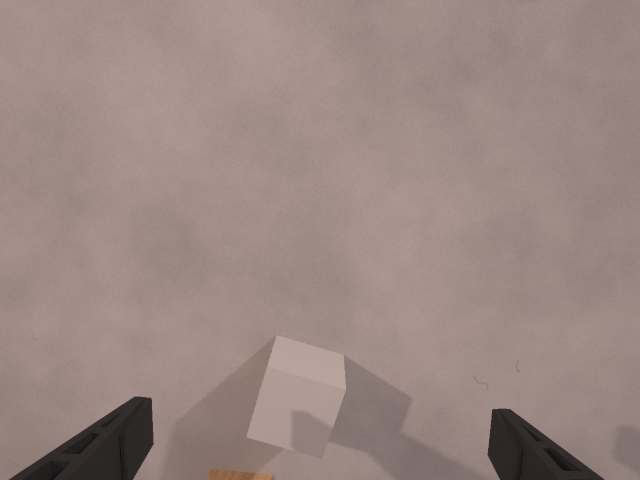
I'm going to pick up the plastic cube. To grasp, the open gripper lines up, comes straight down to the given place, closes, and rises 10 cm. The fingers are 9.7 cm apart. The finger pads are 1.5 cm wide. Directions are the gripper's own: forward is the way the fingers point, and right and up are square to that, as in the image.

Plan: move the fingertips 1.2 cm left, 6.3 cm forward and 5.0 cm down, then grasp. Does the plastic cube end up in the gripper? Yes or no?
No

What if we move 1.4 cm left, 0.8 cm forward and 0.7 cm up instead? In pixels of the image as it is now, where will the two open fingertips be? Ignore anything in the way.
[117, 384] and [437, 394]

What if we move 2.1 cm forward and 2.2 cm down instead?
[178, 444] and [462, 453]

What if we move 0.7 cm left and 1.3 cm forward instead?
[145, 396] and [452, 406]

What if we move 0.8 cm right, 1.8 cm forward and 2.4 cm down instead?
[198, 457] and [489, 467]

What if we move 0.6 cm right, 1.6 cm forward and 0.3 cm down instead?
[188, 402] and [490, 412]

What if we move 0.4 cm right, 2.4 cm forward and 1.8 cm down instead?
[191, 429] and [473, 438]
